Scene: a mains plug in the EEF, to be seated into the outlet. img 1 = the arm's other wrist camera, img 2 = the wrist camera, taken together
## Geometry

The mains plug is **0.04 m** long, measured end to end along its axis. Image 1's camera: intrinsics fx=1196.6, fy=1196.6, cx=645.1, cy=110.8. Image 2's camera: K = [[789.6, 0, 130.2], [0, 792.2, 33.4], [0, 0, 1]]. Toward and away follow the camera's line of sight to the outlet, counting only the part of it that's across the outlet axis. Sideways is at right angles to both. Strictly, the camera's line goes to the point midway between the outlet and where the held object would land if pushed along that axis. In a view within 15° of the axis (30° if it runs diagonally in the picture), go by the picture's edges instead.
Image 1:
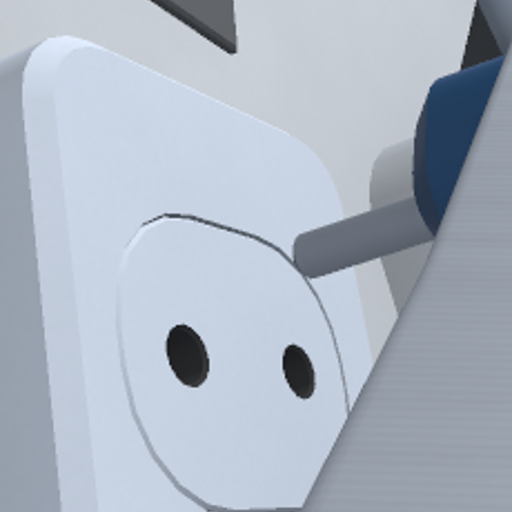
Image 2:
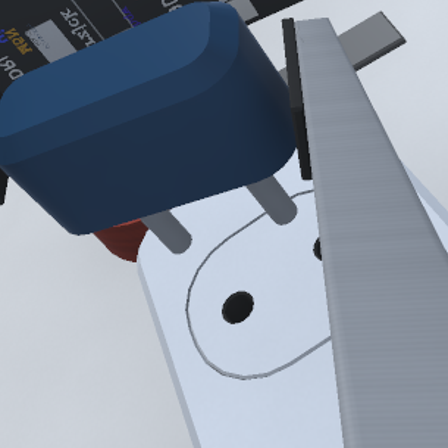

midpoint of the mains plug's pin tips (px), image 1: [357, 308]
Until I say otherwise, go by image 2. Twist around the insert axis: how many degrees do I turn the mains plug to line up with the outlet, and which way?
23°, counterclockwise
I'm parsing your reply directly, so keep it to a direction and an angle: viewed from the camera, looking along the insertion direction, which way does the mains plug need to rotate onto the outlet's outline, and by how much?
counterclockwise 23°
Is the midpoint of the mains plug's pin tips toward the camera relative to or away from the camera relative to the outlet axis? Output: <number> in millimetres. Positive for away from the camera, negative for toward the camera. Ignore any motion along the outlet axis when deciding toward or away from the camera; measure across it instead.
1.2
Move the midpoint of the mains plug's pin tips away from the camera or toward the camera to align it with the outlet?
toward
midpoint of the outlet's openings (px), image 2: [283, 276]
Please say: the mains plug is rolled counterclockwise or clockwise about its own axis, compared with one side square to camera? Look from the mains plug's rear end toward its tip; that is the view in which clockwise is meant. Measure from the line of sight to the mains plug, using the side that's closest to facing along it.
clockwise
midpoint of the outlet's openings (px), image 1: [247, 364]
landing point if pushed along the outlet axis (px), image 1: [234, 353]
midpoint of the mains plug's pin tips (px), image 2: [232, 230]
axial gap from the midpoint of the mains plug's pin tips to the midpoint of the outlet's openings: 14.2 mm
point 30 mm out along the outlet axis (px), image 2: [195, 166]
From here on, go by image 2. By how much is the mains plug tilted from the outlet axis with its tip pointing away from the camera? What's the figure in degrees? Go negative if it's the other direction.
3
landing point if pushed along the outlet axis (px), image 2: [272, 279]
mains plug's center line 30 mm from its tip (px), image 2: [134, 116]
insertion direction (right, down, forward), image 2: [0.54, 0.70, 0.46]
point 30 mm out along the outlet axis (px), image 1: [509, 267]
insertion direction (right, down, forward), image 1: [-0.92, 0.35, 0.19]
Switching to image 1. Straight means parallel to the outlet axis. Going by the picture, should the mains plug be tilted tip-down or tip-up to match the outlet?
tip-down
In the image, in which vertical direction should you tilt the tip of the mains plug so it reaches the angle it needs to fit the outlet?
Down
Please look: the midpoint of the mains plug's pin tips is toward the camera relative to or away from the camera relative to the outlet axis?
toward
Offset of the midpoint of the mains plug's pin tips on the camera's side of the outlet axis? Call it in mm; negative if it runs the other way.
1.6
